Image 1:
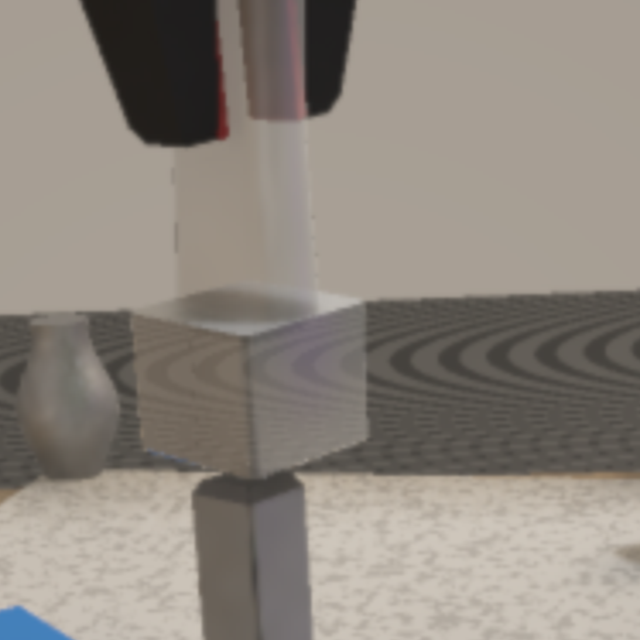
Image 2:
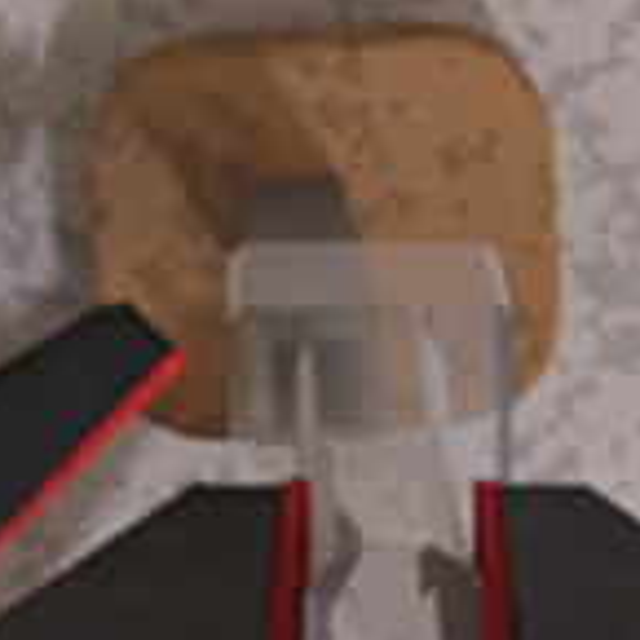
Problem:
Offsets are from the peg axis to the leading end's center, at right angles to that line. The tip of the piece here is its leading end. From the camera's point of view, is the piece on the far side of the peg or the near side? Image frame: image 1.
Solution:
The far side
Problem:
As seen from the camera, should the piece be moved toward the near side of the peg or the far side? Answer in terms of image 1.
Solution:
near
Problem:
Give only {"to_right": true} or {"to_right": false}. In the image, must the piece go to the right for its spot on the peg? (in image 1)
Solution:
{"to_right": false}
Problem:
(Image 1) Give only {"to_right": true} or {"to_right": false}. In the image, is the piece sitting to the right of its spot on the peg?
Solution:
{"to_right": true}
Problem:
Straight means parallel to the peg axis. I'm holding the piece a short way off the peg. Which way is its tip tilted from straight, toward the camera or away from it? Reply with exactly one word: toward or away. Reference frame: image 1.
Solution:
away
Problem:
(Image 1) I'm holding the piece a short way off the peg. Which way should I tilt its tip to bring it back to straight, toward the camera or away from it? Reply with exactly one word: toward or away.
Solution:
toward
